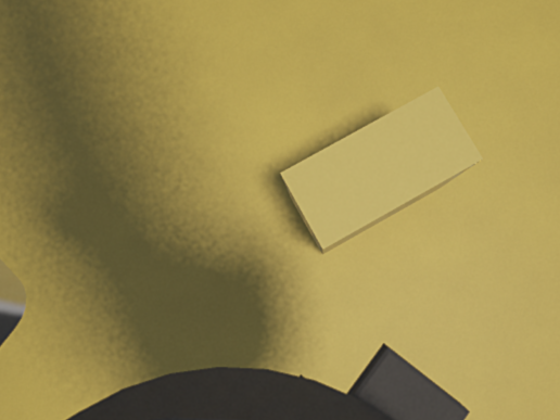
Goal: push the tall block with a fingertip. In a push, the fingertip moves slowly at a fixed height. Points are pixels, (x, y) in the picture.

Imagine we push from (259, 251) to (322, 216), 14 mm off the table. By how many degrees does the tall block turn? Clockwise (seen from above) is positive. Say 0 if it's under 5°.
0

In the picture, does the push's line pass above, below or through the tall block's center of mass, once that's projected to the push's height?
Through it

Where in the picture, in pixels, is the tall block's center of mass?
(372, 181)
